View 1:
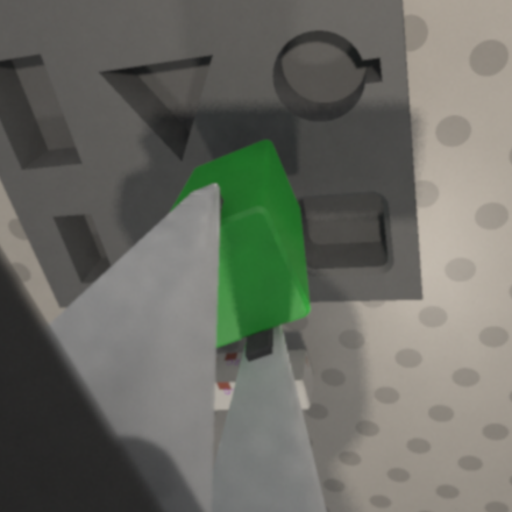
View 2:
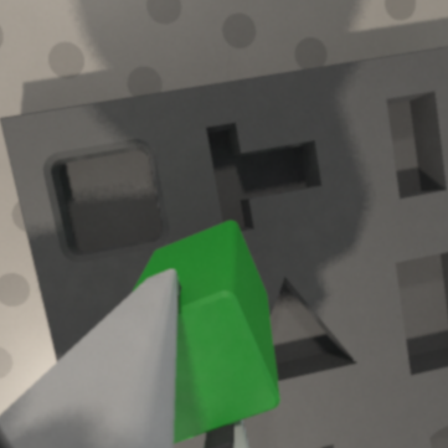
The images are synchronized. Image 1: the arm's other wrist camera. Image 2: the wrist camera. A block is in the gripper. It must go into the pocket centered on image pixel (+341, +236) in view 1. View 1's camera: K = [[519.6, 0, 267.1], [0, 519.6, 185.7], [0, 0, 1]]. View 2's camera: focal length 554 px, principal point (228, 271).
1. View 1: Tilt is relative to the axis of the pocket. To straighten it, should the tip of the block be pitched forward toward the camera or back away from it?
The tip should be pitched forward toward the camera.

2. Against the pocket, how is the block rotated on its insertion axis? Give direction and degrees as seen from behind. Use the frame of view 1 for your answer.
Anticlockwise 13°

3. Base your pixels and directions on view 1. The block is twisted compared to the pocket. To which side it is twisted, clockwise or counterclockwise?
Counterclockwise

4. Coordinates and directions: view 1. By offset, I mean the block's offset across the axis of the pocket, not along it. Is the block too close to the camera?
Yes.

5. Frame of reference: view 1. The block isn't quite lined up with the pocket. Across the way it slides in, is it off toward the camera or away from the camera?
toward

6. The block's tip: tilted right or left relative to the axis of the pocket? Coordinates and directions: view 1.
Left

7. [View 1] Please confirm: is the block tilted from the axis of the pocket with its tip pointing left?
Yes

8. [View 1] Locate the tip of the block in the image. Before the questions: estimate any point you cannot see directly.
(247, 190)

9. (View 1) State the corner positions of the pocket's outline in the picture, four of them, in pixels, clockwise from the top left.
(292, 202), (381, 195), (389, 269), (305, 272)

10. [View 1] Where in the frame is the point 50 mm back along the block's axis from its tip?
(234, 255)

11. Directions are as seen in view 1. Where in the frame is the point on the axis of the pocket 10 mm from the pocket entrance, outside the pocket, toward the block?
(339, 252)

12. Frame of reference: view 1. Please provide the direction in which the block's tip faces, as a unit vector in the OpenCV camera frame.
[0.02, -0.31, 0.95]

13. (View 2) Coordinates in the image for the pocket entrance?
(107, 201)

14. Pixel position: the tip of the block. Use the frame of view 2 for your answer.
(210, 275)

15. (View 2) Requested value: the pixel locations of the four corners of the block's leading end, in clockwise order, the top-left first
(155, 253), (233, 221), (265, 296), (189, 325)

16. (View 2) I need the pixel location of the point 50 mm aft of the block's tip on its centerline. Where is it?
(199, 343)

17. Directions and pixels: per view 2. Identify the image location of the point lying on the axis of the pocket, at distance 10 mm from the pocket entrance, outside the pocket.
(105, 201)

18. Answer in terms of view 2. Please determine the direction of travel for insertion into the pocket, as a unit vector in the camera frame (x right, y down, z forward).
[-0.14, -0.12, 0.98]

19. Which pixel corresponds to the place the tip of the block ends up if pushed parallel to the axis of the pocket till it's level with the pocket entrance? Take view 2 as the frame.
(206, 270)

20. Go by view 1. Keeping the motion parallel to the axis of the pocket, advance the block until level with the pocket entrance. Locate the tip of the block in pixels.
(255, 173)

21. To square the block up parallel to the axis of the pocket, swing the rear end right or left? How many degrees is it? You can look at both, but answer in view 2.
Right, 9 deg

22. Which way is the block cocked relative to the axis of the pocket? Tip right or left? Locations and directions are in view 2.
Right

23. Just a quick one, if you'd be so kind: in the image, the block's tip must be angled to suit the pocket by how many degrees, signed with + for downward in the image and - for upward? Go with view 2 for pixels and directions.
+11°

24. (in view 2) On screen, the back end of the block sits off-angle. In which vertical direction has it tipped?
Down
